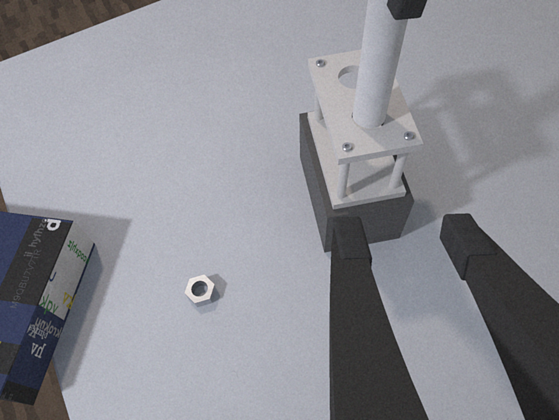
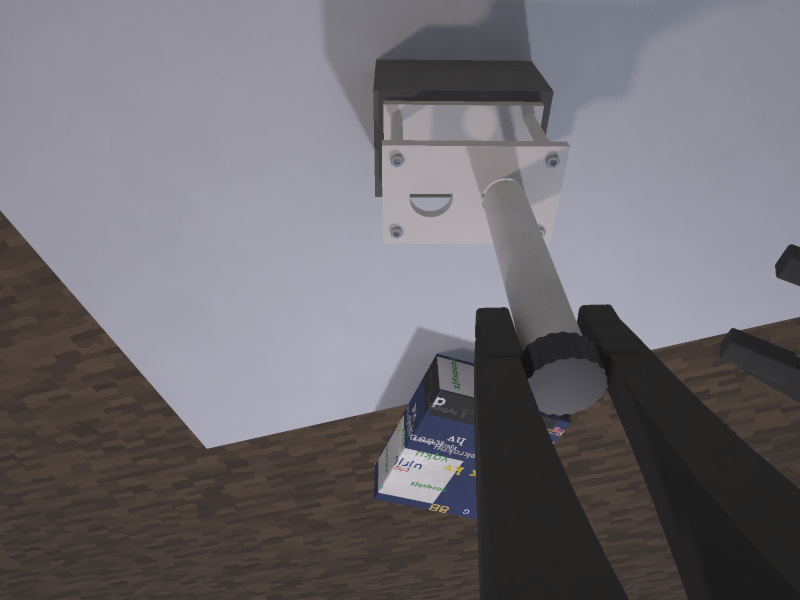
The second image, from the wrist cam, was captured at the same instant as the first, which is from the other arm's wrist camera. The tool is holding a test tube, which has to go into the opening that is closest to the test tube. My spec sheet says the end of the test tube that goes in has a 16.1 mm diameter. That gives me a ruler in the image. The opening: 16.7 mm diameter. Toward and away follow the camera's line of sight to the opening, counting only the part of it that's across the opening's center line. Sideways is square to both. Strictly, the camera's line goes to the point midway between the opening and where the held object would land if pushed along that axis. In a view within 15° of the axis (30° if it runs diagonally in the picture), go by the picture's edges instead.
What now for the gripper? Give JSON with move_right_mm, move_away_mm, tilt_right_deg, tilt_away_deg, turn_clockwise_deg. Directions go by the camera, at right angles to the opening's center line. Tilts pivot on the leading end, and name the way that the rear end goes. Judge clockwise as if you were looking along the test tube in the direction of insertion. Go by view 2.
{"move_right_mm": -0.1, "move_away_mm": 0.1, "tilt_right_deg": 0, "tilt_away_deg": 0, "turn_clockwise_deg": 0}
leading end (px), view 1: (368, 116)
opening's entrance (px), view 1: (368, 117)
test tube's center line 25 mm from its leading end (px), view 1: (375, 79)
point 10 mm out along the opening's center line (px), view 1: (371, 103)
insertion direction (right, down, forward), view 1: [0.05, 0.49, 0.87]
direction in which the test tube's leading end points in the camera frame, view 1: [0.05, 0.49, 0.87]
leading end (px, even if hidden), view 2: (503, 198)
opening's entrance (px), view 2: (503, 198)
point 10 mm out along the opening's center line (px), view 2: (507, 211)
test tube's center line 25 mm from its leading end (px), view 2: (514, 232)
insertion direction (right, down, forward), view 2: [-0.01, -0.62, 0.79]
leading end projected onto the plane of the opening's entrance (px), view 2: (503, 198)
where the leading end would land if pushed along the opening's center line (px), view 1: (368, 117)
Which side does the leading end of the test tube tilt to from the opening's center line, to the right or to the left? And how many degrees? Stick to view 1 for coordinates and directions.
0 deg
